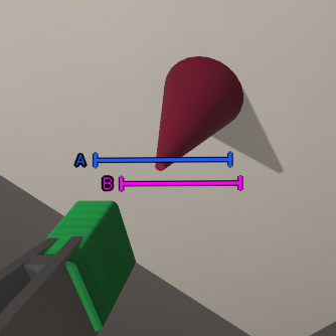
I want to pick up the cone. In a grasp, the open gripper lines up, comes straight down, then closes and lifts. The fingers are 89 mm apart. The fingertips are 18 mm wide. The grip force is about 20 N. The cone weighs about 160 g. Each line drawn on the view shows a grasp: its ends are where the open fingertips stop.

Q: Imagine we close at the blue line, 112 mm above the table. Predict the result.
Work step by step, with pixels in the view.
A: Open fingertips: (95, 160) and (230, 159)
Way in: clear.
The fingers overlap it by 7 mm from their tips.
Width at the pads: 9 mm
Once gripped, the pads press on it about 15° from head-on.
Weight: about 160 g
Center of mass: (194, 109), 0 mm horizontally from the middle of where it's gripped
The pads can hold that.
Answer: It's held firmly, and lifts cleanly.
